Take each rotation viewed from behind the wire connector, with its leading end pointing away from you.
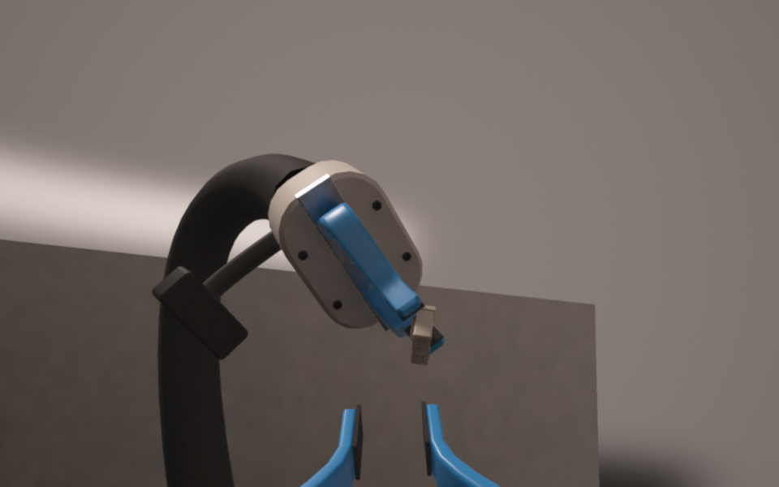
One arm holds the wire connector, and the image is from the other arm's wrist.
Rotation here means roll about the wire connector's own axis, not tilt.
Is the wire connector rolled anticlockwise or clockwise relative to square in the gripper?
Anticlockwise
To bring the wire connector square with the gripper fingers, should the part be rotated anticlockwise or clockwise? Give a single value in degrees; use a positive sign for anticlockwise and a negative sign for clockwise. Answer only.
-30
